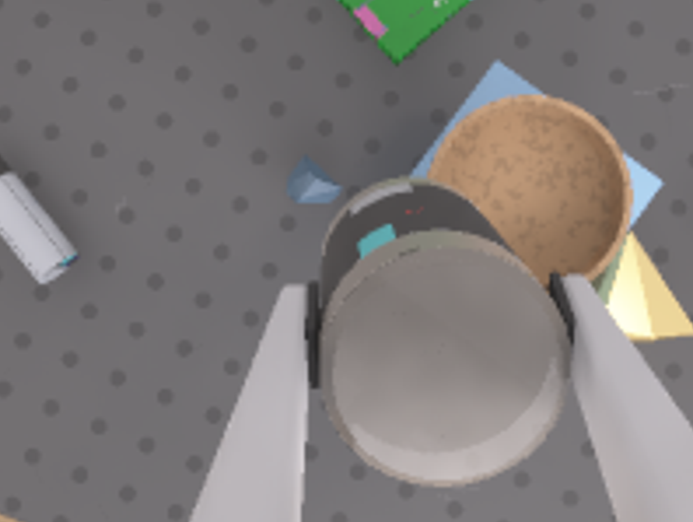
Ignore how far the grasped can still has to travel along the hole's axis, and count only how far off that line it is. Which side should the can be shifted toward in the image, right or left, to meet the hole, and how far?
Right, 30.4 mm
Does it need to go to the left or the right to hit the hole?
right
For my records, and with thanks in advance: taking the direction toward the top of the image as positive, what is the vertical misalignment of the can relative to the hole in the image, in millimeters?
-16.3 mm
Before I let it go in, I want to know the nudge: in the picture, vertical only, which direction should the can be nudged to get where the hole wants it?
Up
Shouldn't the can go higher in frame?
Yes
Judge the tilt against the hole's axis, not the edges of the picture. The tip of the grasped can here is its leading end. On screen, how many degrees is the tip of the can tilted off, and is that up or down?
16°, up
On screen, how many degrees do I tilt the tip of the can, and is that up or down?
16°, down
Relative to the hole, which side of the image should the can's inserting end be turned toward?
Right
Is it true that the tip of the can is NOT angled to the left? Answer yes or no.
no
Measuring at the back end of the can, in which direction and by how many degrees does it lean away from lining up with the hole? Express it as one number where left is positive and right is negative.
-3°
